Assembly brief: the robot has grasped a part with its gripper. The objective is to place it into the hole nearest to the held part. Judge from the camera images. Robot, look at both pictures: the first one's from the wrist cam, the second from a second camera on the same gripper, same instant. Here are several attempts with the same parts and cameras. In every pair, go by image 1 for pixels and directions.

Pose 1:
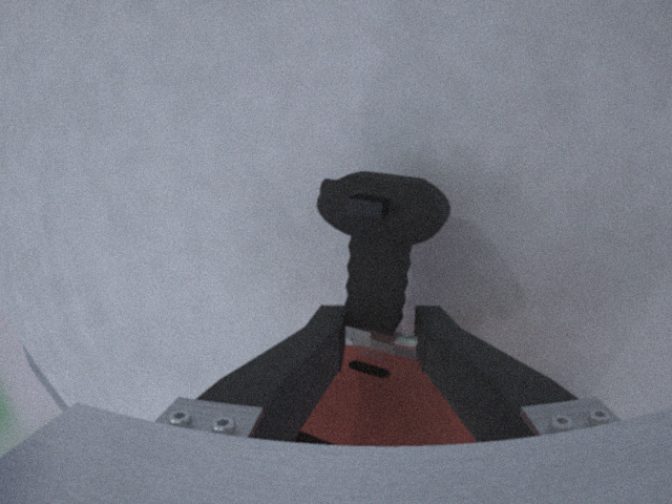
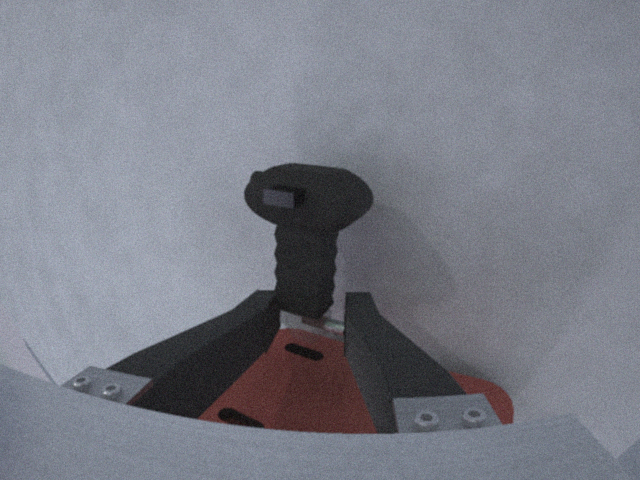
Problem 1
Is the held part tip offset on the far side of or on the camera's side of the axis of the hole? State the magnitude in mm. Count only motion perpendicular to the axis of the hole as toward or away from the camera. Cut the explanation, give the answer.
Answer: 0 mm
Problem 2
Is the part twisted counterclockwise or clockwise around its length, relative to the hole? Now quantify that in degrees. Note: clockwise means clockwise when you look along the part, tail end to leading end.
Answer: 0°
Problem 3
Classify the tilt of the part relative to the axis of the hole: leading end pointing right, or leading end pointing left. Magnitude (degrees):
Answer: 0°
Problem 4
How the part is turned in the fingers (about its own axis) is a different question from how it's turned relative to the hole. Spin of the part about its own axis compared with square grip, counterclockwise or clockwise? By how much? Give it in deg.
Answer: Clockwise, 21°
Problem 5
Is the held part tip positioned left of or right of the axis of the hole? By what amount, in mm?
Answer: 0 mm
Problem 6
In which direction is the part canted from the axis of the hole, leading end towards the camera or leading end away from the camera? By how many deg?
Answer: 0°

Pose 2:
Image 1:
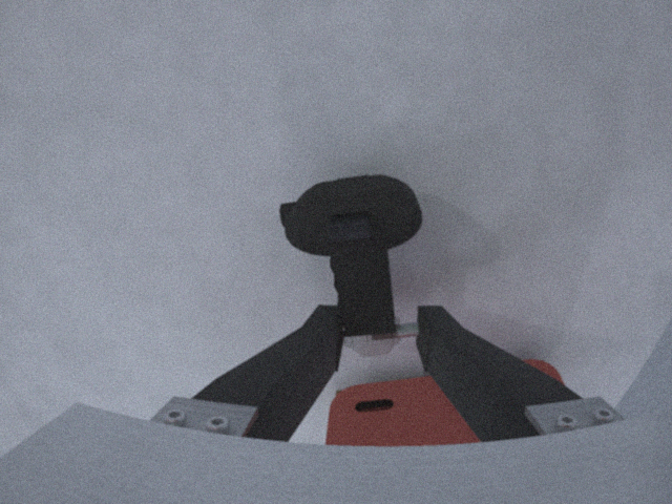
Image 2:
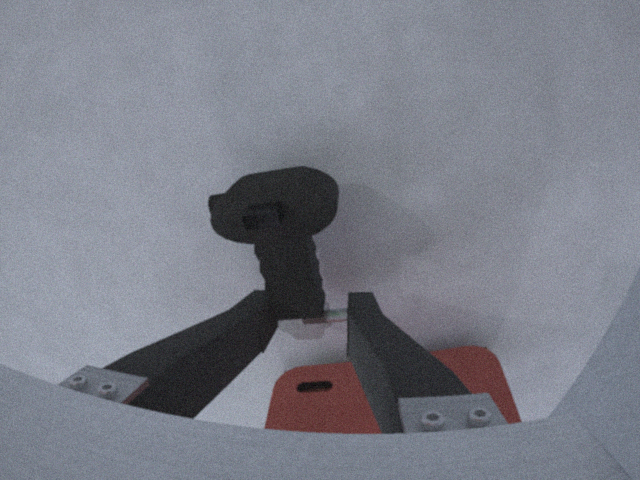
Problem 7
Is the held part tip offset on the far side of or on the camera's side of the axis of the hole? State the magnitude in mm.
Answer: Camera's side, 1 mm
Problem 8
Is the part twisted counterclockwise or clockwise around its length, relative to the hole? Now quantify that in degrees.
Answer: 0°
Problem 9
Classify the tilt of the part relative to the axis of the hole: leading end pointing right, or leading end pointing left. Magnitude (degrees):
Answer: Left, 2°
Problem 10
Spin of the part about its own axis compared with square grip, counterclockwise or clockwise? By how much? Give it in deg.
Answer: 0°
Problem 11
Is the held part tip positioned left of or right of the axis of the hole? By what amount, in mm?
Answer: Right, 5 mm

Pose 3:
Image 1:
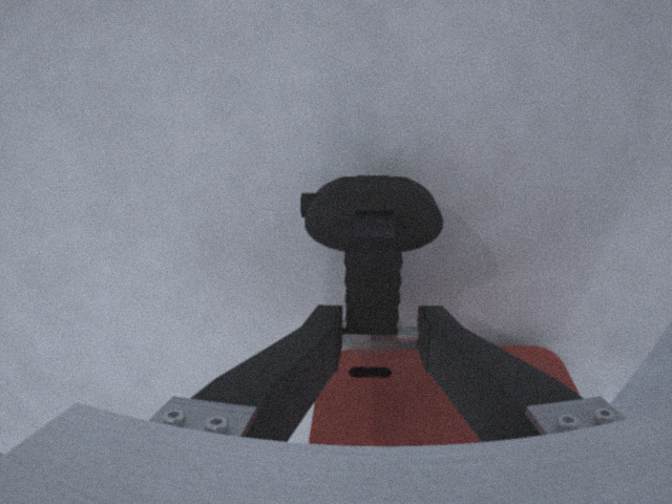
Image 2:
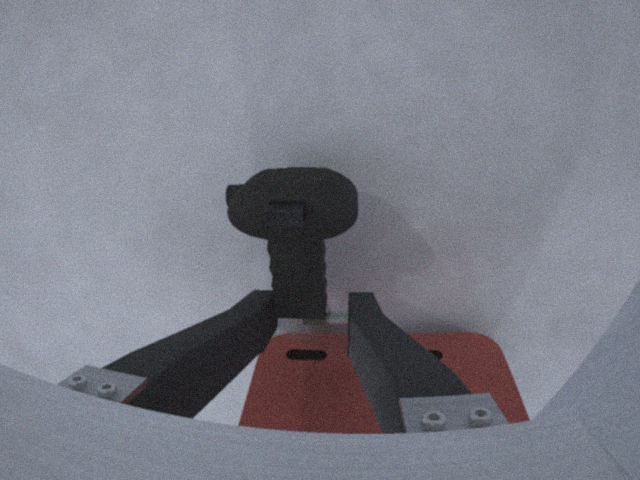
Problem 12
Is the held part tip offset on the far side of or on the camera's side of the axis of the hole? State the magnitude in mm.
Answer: 0 mm
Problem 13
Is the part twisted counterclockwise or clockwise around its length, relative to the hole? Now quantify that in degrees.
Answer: 0°
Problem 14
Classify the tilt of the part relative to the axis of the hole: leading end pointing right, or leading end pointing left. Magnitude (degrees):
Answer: 0°
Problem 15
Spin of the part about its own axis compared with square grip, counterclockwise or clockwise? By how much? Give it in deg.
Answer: 0°
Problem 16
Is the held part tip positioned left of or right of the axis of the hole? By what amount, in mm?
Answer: 0 mm
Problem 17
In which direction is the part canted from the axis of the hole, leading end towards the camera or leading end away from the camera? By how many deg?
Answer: 0°

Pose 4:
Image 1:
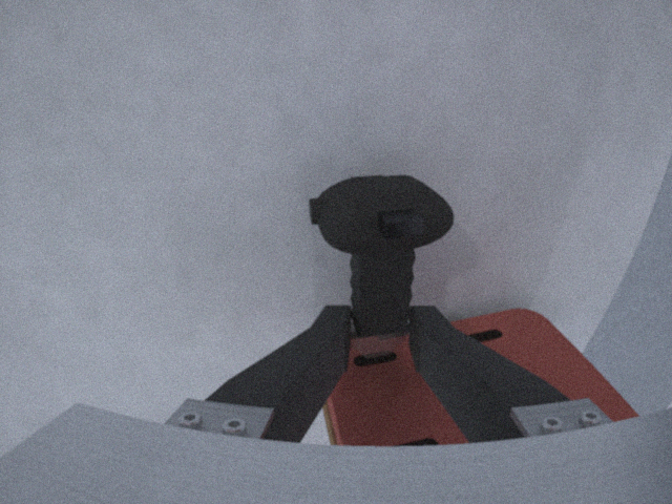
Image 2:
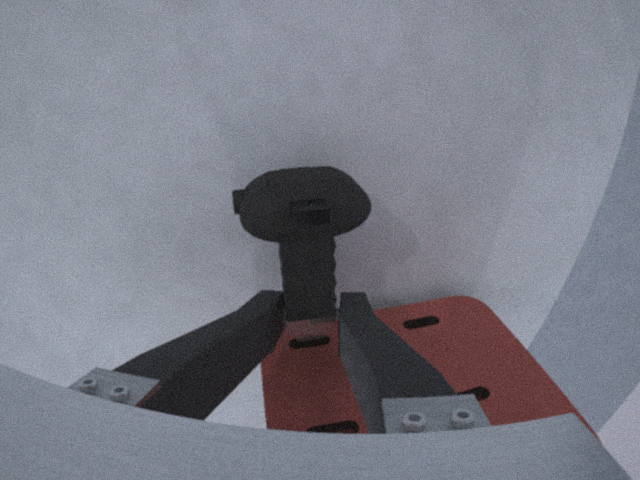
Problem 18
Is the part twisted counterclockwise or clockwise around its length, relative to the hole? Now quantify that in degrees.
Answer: 0°
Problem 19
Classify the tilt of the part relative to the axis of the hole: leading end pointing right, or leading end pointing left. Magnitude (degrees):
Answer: 0°
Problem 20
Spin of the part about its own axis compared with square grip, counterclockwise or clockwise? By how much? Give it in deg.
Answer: Counterclockwise, 15°
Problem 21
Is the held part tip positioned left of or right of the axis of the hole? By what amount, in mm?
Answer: Right, 1 mm
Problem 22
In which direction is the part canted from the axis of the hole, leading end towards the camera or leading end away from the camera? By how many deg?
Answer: Away, 1°

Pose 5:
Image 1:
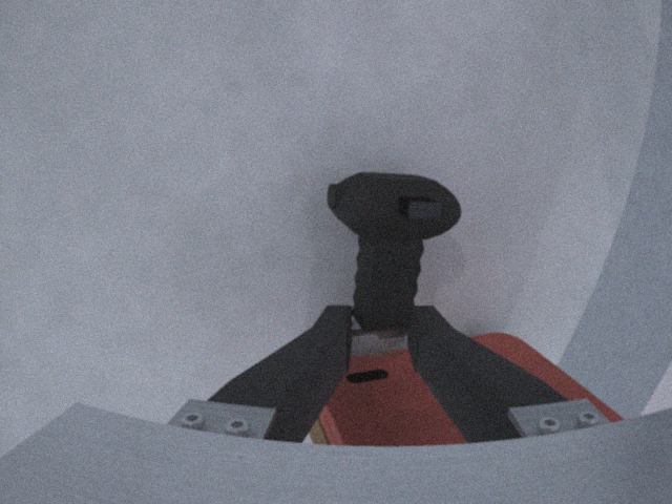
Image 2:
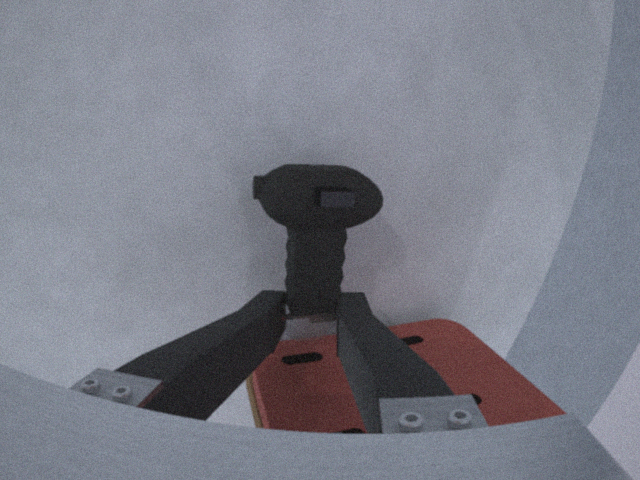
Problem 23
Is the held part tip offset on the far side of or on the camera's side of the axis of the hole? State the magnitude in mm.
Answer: Far side, 2 mm
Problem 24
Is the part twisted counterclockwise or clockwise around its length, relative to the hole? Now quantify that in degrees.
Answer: Clockwise, 1°
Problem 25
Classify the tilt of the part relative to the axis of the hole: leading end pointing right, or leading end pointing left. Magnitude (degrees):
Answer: 0°
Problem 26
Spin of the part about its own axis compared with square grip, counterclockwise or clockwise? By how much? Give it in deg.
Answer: Counterclockwise, 22°
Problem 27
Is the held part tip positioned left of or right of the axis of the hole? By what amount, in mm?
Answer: Right, 2 mm
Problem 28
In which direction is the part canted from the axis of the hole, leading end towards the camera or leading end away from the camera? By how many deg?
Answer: 0°
